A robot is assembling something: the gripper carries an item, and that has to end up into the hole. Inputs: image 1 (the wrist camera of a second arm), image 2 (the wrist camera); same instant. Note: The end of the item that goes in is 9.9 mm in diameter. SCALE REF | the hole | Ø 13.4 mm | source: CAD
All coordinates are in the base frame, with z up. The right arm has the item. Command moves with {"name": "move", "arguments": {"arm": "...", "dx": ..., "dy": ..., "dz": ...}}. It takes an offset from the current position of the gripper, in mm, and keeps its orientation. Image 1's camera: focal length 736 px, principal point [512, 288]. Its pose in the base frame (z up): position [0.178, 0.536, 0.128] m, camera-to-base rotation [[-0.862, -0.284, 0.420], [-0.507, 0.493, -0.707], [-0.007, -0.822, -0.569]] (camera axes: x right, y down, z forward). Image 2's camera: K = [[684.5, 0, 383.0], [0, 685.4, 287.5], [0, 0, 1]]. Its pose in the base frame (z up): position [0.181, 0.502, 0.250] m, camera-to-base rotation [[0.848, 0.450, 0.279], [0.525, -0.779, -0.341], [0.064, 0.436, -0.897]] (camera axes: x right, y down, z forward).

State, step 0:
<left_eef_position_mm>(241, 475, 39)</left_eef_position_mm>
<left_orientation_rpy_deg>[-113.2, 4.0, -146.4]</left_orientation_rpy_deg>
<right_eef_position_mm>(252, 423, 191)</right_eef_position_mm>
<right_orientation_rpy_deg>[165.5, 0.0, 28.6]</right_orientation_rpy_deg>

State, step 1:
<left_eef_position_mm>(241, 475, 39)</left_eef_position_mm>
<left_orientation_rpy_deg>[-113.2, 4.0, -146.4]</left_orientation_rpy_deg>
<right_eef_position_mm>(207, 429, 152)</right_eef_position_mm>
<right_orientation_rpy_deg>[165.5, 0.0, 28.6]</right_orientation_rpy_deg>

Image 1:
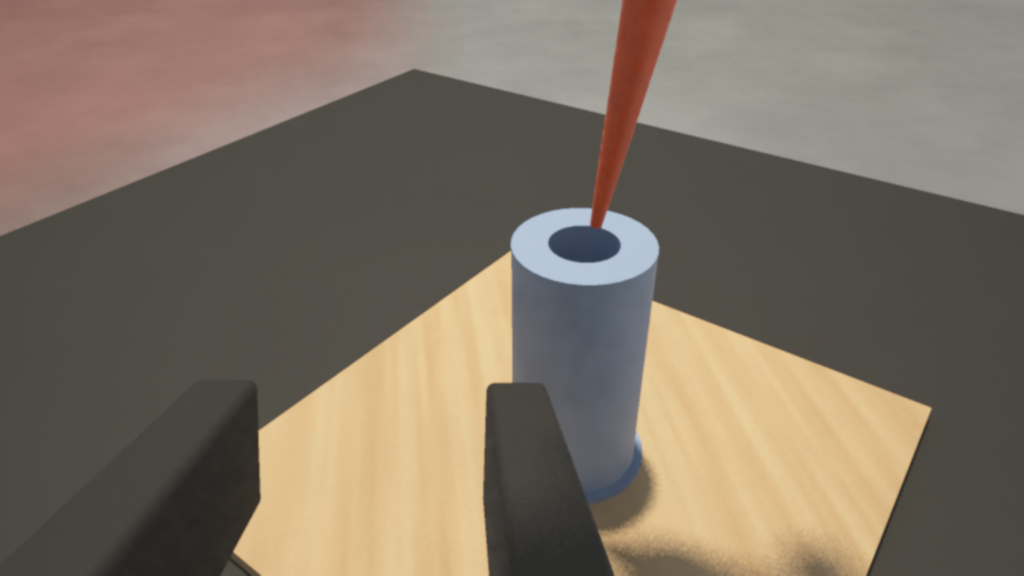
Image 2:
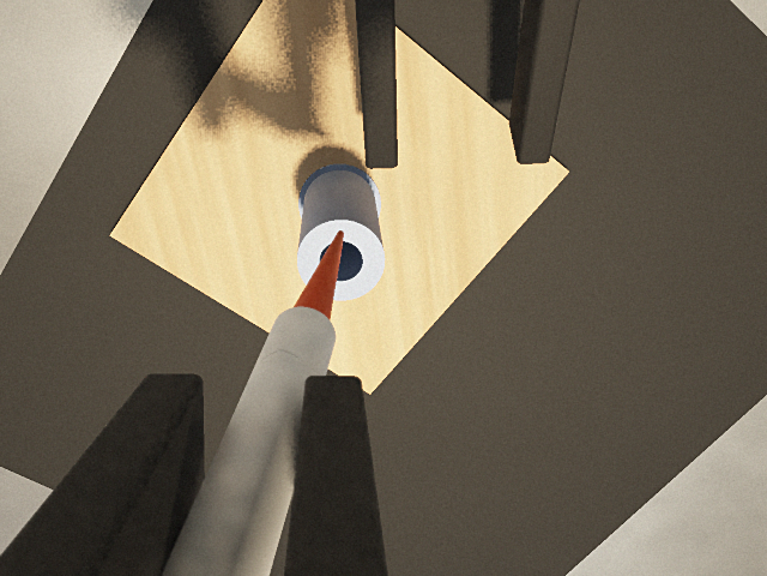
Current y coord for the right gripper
429 mm
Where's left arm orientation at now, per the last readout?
[-113.2, 4.0, -146.4]
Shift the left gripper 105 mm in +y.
{"name": "move", "arguments": {"arm": "left", "dx": 0, "dy": 105, "dz": 0}}
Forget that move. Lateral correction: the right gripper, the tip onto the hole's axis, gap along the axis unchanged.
{"name": "move", "arguments": {"arm": "right", "dx": 7, "dy": -12, "dz": 0}}
